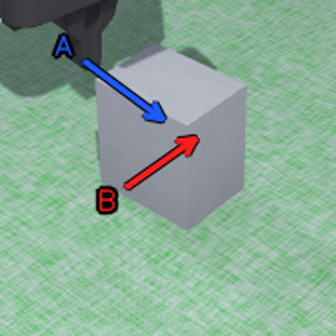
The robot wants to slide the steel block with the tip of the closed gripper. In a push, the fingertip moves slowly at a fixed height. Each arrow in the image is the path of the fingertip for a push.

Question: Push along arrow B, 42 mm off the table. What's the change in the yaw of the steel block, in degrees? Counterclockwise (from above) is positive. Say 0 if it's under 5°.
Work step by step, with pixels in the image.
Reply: The push goes from [127, 186] to [194, 139].
In the image, it goes mostly right.
The center of mass is at [171, 135]. Projected to the push's height, it's at [171, 123].
The push's line passes below the center of mass.
Pushing right, below the center of mass, turns it counterclockwise.
Answer: 38
